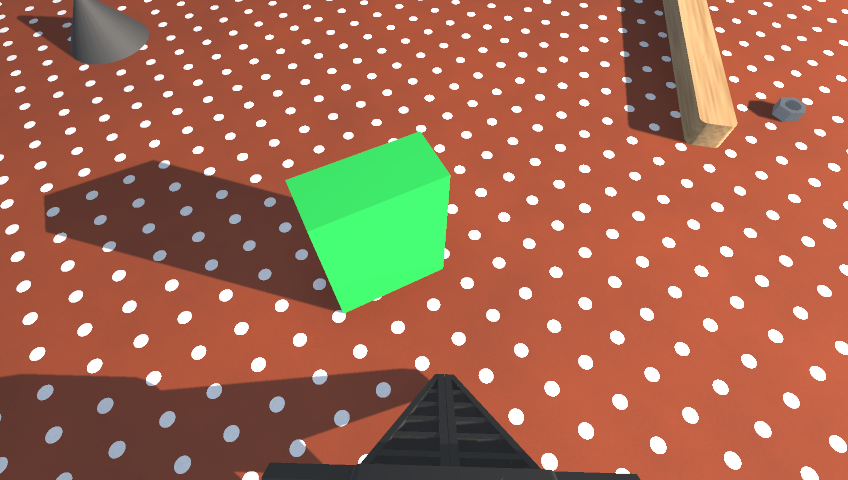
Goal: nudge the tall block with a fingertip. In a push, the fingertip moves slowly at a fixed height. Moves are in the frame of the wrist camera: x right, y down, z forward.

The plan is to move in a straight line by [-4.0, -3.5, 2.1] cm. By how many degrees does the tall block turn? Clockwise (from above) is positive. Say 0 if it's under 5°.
24

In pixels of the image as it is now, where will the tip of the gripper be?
[349, 285]
